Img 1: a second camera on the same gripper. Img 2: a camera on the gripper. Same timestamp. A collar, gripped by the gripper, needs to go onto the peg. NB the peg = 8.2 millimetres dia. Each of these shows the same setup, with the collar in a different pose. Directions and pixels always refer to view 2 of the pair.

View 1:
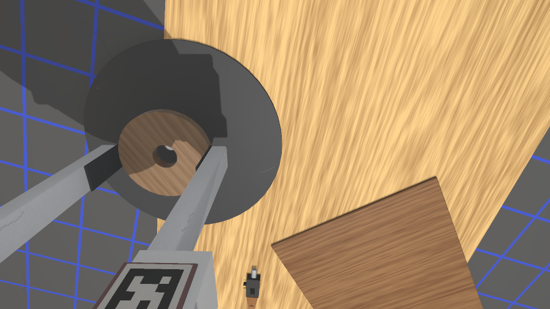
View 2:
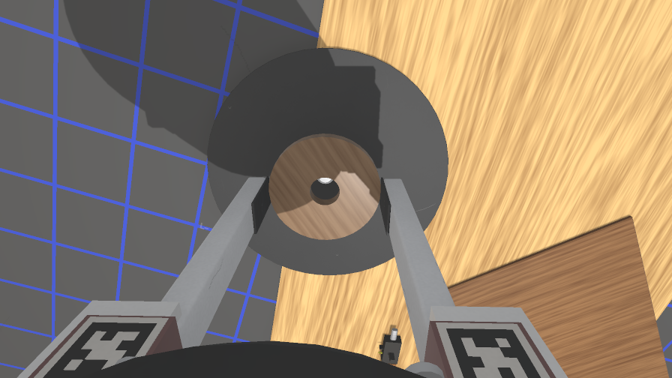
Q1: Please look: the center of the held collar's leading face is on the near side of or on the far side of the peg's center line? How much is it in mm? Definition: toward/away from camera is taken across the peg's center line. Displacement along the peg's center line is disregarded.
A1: 3.1 mm to the far side
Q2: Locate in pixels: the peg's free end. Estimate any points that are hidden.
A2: [325, 176]
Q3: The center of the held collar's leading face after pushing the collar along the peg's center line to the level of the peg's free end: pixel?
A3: [325, 182]
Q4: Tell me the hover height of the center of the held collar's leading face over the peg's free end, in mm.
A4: 4.1

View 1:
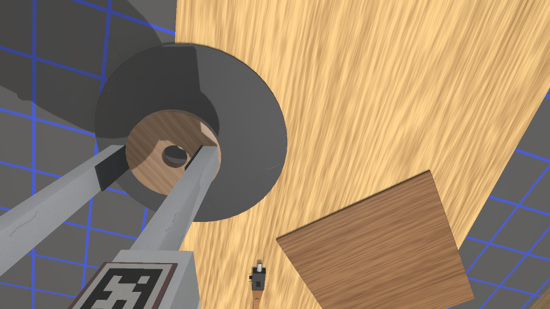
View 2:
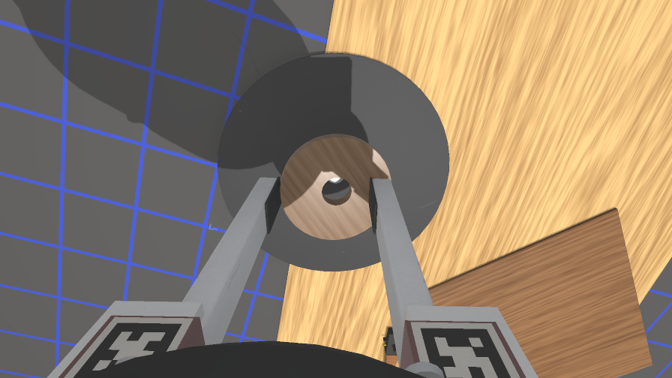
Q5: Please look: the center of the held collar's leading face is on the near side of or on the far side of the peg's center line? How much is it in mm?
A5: 0.7 mm to the far side
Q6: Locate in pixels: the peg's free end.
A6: [335, 176]
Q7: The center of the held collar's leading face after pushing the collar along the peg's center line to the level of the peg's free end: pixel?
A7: [334, 177]
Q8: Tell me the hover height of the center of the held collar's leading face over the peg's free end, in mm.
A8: 10.7

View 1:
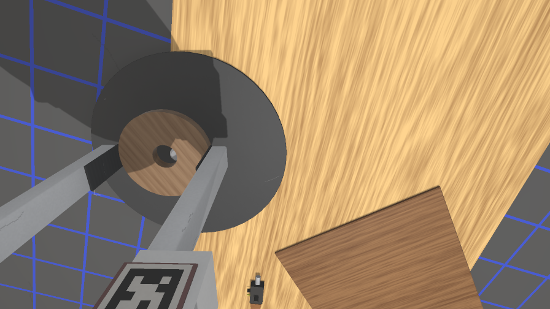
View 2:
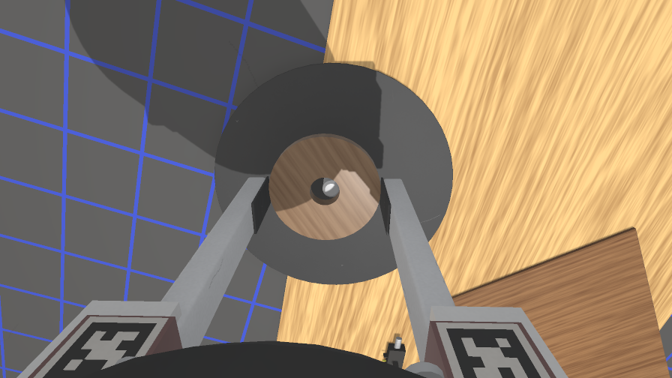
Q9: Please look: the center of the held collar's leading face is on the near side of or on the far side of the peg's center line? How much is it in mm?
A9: 2.8 mm to the near side
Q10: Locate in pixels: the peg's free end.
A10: [331, 189]
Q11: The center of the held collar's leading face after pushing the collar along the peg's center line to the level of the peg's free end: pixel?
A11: [325, 183]
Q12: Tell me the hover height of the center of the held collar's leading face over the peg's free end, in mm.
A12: 3.6
